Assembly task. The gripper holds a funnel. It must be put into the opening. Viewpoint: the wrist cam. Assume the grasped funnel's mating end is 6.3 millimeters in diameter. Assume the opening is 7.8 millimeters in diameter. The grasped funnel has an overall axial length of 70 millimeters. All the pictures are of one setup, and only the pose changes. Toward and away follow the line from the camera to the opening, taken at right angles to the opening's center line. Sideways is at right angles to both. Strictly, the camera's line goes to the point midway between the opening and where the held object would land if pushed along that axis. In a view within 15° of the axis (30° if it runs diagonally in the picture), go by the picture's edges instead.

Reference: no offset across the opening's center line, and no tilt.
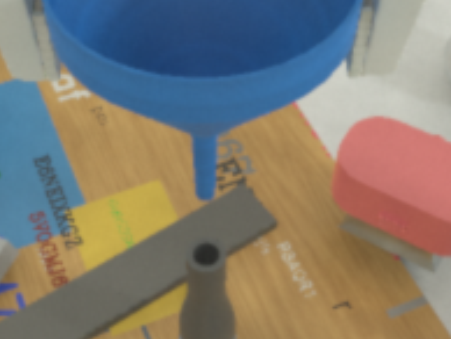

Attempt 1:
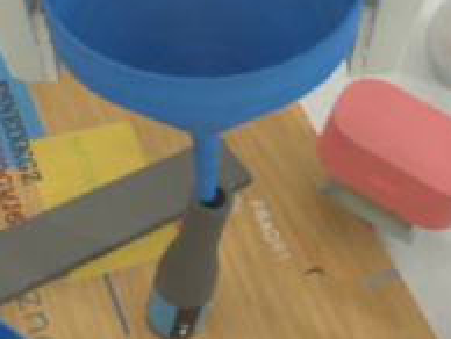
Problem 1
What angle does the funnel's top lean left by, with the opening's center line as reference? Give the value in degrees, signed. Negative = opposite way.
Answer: 10.3

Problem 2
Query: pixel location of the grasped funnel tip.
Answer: [205, 193]

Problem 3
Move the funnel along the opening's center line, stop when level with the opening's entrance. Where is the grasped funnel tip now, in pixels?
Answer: [203, 200]

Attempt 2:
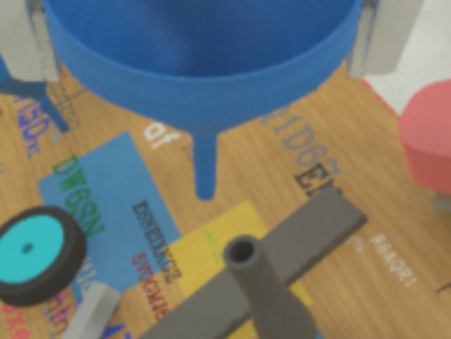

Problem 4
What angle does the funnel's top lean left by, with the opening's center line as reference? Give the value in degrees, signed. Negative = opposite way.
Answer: -16.8

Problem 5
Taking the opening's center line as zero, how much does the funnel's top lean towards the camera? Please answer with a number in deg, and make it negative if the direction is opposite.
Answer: 12.3

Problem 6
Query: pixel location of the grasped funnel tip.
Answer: [205, 193]

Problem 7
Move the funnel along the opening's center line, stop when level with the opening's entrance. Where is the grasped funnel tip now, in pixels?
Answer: [241, 255]
